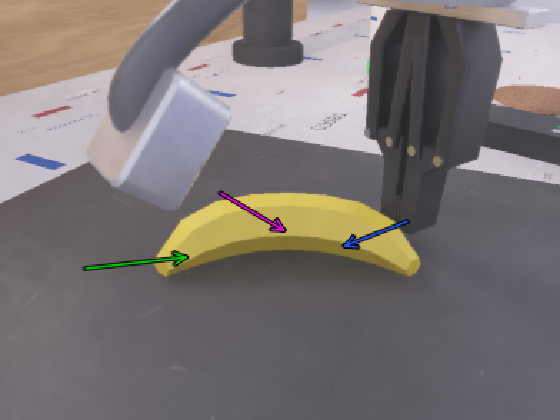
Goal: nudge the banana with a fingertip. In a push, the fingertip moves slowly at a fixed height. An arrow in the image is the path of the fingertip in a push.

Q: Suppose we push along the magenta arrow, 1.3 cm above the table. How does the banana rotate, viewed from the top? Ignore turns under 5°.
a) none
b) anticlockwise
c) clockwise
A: b
